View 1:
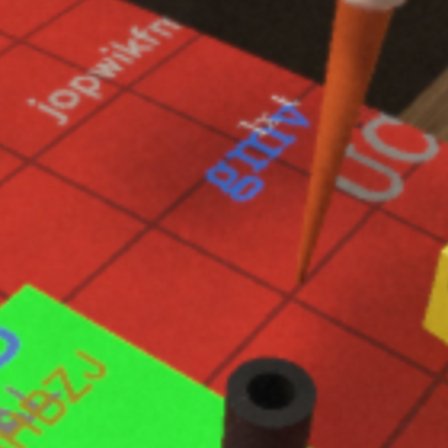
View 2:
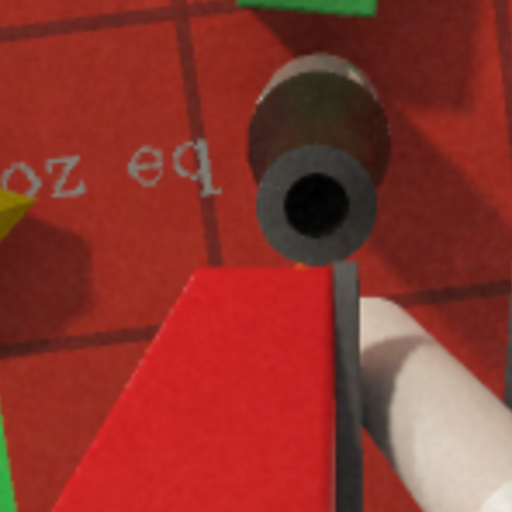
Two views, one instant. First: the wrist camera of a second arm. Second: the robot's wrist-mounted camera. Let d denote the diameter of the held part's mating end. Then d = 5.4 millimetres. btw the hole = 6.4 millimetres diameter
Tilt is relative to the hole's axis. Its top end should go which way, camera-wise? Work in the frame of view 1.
Toward the camera.
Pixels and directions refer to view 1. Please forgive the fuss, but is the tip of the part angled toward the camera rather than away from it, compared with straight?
Yes
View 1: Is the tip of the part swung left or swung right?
It's swung left.
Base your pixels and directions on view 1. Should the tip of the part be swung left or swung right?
It should be swung right.
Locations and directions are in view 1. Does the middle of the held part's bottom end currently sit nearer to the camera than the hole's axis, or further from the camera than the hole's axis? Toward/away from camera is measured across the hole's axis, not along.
nearer
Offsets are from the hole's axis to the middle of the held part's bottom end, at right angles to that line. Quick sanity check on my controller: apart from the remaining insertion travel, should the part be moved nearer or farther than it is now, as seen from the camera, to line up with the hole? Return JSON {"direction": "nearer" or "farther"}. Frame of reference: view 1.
{"direction": "farther"}
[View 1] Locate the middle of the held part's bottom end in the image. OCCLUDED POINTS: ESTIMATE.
(298, 281)
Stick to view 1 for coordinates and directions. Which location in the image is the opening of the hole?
(271, 391)
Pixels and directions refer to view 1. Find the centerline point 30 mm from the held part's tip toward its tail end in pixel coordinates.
(354, 49)
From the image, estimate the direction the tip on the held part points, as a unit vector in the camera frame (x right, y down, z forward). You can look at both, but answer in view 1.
[-0.13, 0.72, 0.68]
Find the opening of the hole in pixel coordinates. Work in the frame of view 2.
(316, 205)
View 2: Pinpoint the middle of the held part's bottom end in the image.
(300, 269)
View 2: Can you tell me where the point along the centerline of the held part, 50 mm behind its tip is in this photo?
(403, 386)
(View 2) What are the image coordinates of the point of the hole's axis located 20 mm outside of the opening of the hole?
(315, 231)
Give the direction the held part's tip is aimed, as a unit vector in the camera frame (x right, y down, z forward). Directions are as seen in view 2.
[-0.15, -0.17, 0.97]
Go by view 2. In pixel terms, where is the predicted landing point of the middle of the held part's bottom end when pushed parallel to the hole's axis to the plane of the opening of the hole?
(303, 235)
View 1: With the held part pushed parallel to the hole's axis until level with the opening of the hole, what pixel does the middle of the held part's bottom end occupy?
(281, 409)
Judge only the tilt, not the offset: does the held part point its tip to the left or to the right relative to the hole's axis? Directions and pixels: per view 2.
left
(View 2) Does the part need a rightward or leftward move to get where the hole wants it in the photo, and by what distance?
Rightward, 1 mm
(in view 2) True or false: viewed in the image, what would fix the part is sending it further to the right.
True
